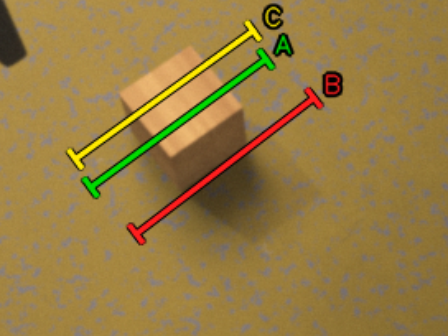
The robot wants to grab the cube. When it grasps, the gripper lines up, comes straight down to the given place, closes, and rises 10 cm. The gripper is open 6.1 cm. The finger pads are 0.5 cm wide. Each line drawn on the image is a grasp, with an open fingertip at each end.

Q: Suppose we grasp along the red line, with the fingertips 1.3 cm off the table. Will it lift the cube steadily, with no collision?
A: No.
